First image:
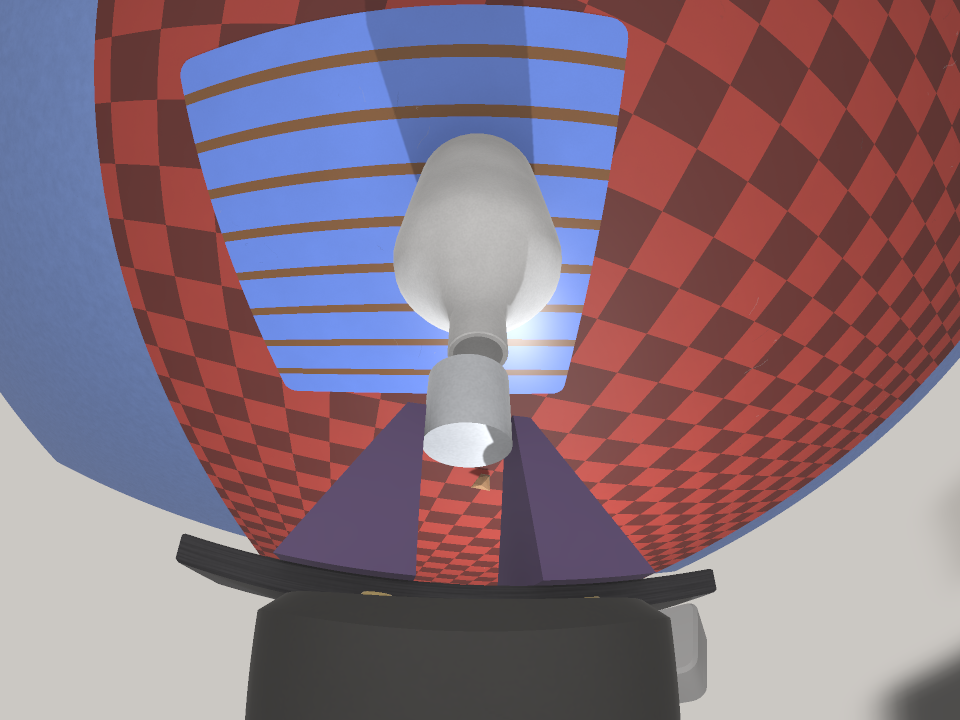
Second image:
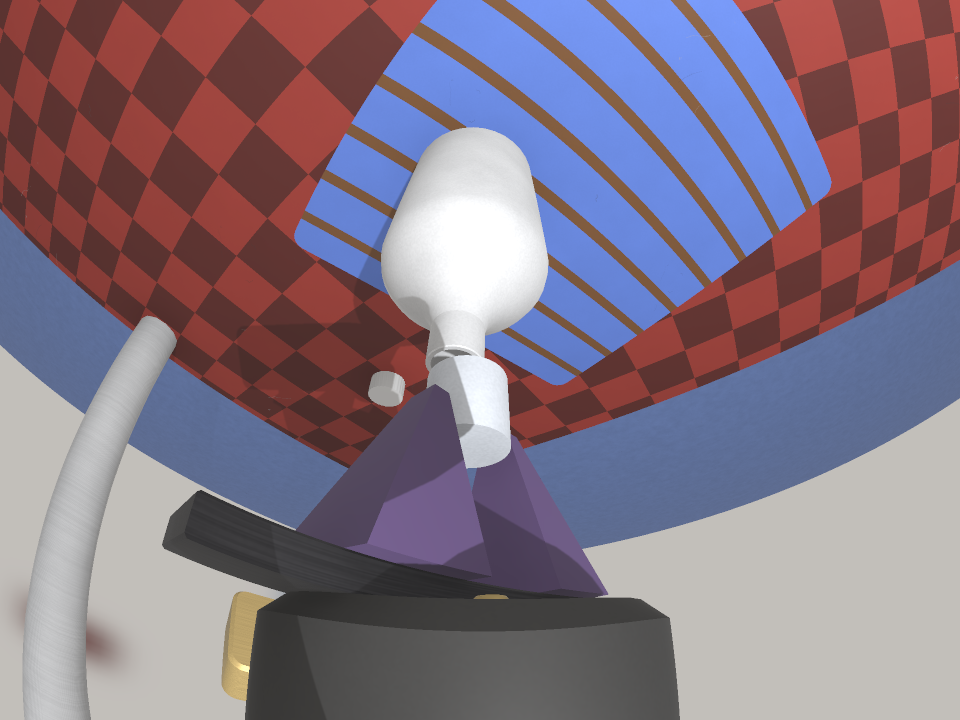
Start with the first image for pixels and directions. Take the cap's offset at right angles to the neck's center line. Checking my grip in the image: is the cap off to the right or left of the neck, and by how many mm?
Left, 2.6 mm
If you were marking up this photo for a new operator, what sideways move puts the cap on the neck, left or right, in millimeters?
Right, 2.6 mm
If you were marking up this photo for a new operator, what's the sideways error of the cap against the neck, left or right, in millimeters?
Left, 2.6 mm
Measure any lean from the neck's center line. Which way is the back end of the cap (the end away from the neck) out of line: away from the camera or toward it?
Away from the camera
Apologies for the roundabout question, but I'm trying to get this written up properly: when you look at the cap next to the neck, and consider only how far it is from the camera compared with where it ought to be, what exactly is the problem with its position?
It's too far from the camera
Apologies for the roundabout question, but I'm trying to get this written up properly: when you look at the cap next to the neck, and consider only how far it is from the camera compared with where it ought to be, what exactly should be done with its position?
Move it closer to the camera
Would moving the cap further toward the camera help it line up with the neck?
Yes
